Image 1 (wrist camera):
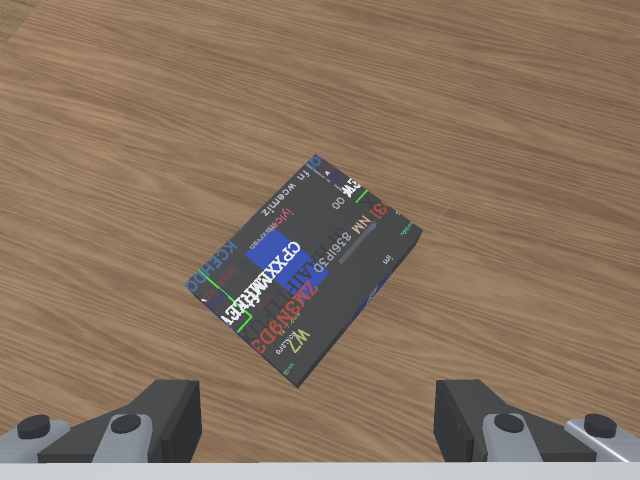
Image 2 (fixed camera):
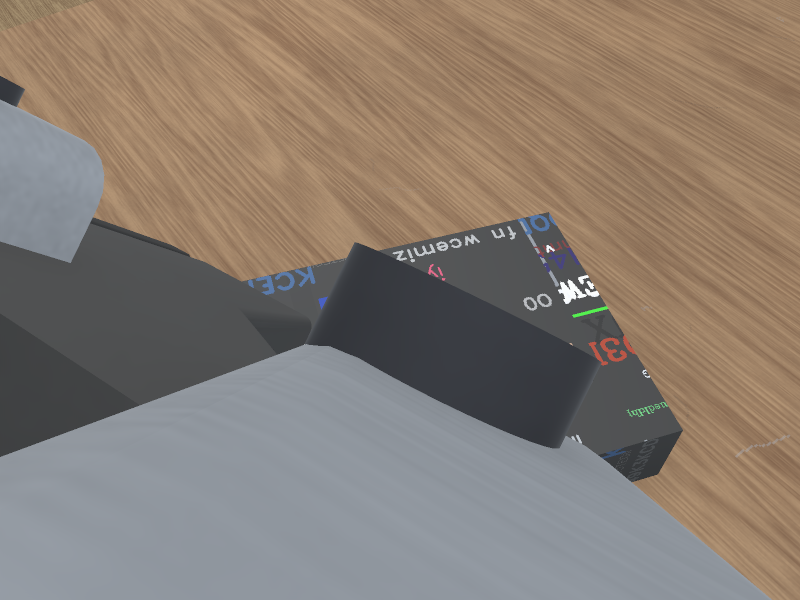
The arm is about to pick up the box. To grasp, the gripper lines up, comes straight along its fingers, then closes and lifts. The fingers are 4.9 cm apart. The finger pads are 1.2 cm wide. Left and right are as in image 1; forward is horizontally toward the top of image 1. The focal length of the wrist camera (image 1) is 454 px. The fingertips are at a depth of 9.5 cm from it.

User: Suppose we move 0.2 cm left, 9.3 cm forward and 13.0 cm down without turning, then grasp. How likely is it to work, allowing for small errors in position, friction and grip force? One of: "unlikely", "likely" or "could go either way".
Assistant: unlikely

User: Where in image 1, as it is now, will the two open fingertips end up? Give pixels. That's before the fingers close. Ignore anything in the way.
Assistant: (270, 239) and (358, 239)
